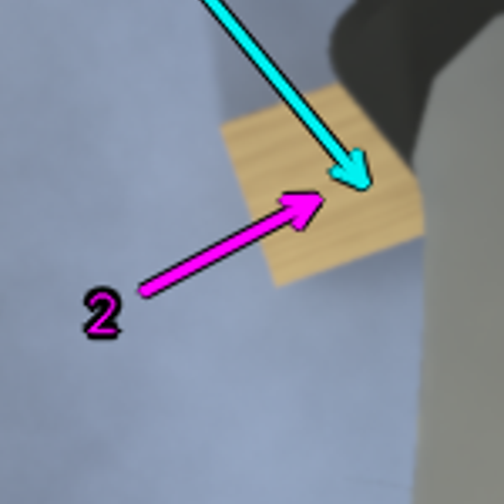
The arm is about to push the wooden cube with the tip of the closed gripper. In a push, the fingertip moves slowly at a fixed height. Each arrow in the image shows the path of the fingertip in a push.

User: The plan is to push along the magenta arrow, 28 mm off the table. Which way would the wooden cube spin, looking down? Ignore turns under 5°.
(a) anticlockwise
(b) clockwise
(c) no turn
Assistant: a

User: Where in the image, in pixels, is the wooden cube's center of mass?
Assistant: (324, 174)

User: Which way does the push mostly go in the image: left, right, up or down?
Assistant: right
